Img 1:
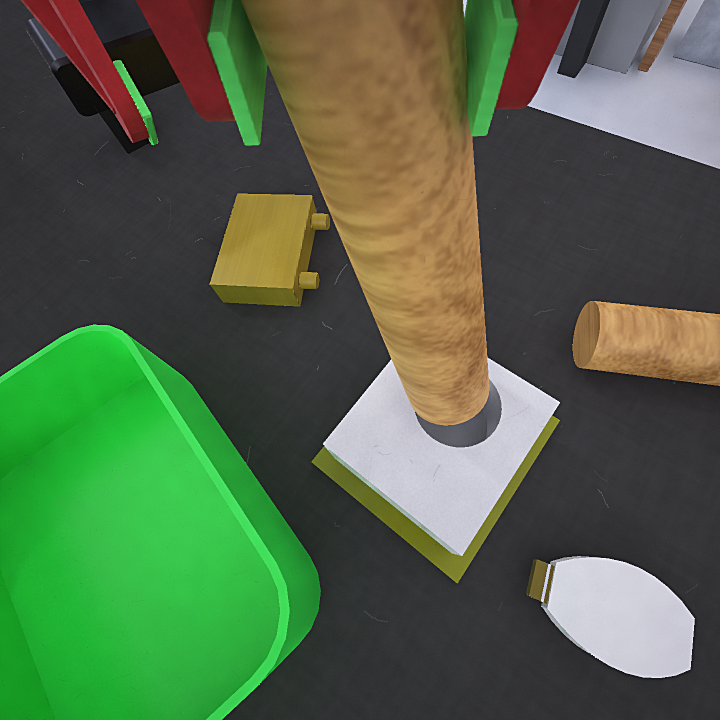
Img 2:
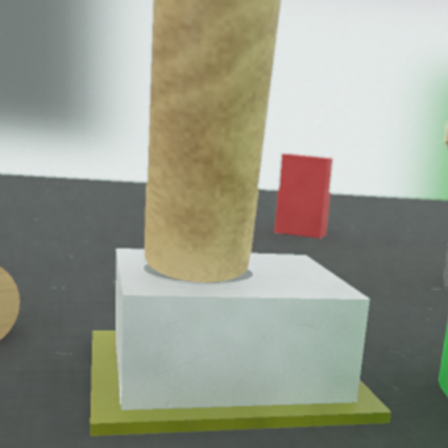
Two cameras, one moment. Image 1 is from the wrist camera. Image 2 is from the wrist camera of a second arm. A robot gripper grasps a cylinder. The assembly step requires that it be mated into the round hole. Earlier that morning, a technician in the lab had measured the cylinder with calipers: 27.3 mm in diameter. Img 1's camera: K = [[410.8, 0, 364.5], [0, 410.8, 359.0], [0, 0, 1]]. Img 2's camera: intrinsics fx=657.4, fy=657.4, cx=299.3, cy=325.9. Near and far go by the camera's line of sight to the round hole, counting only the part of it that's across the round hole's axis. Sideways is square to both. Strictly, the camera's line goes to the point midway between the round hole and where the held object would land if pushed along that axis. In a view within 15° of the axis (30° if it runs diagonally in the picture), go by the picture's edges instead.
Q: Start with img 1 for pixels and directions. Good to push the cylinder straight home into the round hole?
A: No. Swing the cylinder's tail end 14° right and 5° towards the camera, pivoting on its tip. Move the cylinder 5.0 mm right and 2.8 mm towards the camera. Then push it straight in.
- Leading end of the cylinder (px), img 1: (447, 387)
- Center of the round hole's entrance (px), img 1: (457, 404)
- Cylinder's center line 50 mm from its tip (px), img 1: (423, 289)
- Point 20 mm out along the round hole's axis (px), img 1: (465, 384)
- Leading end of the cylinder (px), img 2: (197, 257)
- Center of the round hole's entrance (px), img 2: (199, 270)
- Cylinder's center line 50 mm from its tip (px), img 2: (213, 56)
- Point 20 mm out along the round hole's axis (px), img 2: (202, 196)
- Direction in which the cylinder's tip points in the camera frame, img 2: [-0.15, 0.85, 0.51]
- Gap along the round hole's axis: 4.5 mm
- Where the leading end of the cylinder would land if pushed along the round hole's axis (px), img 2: (196, 274)
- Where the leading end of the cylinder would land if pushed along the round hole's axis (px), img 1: (446, 392)

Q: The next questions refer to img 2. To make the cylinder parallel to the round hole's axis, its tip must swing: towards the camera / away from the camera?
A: Towards

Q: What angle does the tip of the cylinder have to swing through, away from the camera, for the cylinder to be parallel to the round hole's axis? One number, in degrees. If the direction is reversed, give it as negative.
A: -15
